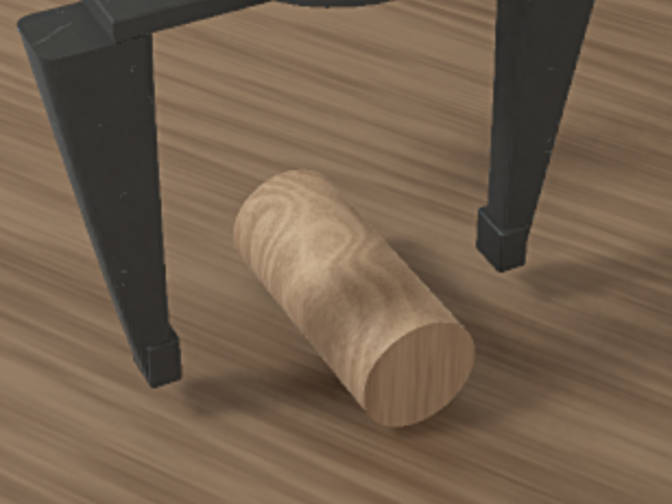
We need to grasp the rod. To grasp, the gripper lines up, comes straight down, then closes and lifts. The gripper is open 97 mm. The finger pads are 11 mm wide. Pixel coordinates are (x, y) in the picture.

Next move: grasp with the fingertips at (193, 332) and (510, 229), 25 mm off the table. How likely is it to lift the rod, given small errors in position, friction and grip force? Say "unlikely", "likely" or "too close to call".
too close to call
